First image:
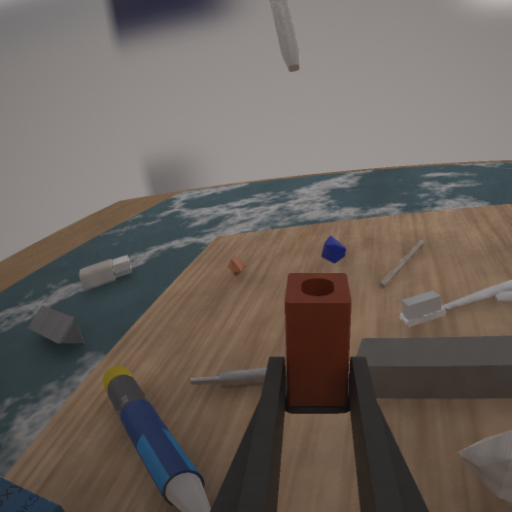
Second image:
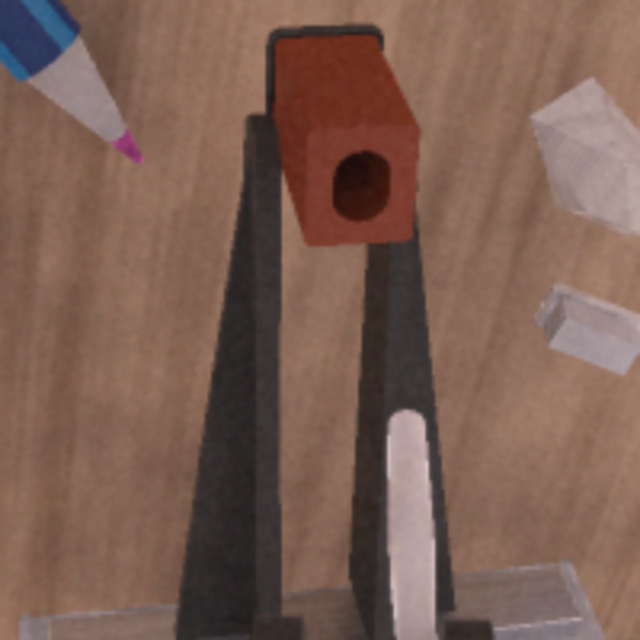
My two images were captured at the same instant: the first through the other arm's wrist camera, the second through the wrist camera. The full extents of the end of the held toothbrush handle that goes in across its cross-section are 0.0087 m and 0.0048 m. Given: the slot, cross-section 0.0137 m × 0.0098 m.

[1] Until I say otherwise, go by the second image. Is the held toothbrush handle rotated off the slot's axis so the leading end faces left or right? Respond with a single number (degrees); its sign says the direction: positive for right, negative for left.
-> 6

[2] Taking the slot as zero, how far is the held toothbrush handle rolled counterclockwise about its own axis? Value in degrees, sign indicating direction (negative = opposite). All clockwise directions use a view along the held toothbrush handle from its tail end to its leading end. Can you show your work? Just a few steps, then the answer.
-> Across its leading end, its midline runs from (394, 429) to (416, 429)
Matched to the slot, that would run from (394, 429) to (416, 429)
So it's rolled about 0°
=> 0

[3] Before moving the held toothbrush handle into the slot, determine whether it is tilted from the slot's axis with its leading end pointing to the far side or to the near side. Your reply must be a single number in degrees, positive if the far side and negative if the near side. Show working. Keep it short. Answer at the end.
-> If it were straight, the held toothbrush handle would be seen about 41° from end-on
It's seen about 22° from end-on
Its tail end leans 41 - 22 = 19° to the near side, so its leading end points to the far side
=> 19
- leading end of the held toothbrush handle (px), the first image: (293, 68)
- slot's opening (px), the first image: (317, 286)
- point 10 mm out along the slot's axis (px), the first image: (317, 255)
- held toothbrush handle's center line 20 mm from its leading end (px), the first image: (279, 5)
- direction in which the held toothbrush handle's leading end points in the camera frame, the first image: [0.21, 0.97, 0.11]
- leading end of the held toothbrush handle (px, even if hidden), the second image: (405, 429)
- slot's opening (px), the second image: (361, 186)
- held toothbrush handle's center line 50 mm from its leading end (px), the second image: (414, 608)
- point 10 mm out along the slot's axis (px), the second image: (373, 217)
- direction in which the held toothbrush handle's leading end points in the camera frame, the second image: [-0.02, -0.36, 0.93]
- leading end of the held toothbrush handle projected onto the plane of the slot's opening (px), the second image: (323, 193)
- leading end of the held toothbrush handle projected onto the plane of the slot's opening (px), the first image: (296, 287)

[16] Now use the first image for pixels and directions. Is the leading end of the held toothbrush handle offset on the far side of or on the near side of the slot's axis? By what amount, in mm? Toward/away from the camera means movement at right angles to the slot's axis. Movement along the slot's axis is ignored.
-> near side, 0.7 mm
